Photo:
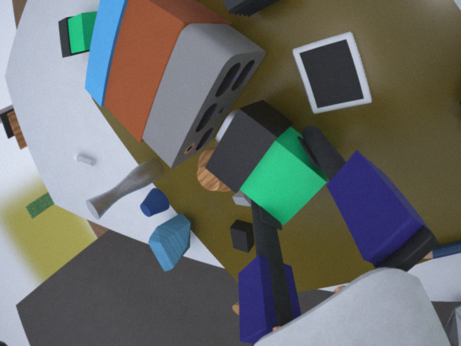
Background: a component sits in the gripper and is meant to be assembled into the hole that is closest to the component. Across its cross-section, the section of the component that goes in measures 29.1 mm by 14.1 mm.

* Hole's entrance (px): (206, 118)
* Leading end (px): (225, 125)
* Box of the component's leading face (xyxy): [215, 110, 235, 139]
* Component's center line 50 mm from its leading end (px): (277, 166)
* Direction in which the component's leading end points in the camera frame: [-0.77, -0.63, 0.14]
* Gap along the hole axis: 14 mm
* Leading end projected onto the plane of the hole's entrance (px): (212, 113)
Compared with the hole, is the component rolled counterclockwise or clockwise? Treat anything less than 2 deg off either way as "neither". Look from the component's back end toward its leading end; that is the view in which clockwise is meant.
Clockwise
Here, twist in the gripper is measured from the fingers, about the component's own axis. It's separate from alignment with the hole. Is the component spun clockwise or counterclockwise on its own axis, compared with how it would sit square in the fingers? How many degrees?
Counterclockwise, 9 deg
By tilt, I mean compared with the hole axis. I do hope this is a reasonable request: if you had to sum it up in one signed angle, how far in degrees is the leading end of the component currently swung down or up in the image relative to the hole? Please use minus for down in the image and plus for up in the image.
-4°
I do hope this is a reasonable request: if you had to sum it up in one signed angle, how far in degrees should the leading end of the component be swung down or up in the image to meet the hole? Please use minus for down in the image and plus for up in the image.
+4°
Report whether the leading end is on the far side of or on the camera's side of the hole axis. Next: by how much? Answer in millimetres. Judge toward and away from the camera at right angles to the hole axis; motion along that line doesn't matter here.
Hard to tell from this view: probably between 5 mm to the camera's side and 6 mm to the far side. A closer look or another angle would help.
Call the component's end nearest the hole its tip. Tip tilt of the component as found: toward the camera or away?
As found, the tip is tilted 3° away from the camera.
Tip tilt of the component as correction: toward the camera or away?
As correction, the tip should be tilted 3° toward the camera.
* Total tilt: 5 deg
